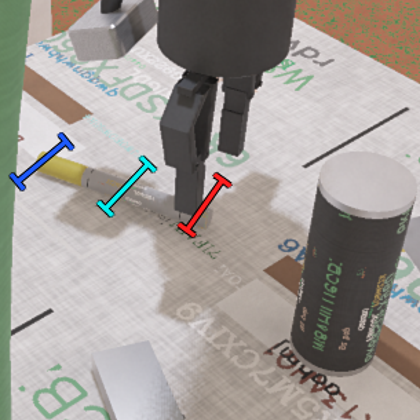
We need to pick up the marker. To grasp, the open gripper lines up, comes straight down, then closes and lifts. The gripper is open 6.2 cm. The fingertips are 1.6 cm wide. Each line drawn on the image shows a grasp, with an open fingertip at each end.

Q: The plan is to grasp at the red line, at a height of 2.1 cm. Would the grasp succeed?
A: No.
